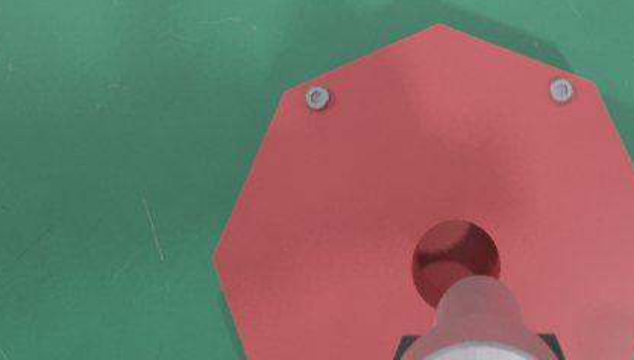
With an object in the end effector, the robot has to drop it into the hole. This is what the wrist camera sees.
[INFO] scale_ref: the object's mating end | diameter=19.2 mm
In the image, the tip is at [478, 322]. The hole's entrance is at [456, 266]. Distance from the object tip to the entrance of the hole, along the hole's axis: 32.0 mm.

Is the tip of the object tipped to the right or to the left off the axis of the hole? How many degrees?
0 deg
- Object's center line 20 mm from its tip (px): [479, 355]
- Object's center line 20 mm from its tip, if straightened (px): [479, 355]
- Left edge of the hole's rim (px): [411, 266]
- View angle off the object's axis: 16 deg
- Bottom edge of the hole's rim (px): [455, 314]
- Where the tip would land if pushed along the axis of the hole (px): [478, 283]

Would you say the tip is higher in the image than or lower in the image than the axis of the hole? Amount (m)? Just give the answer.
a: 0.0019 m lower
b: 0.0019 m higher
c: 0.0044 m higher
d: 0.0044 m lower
d

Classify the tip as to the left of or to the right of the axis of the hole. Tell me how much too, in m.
Right, 0.0062 m
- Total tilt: 0 deg
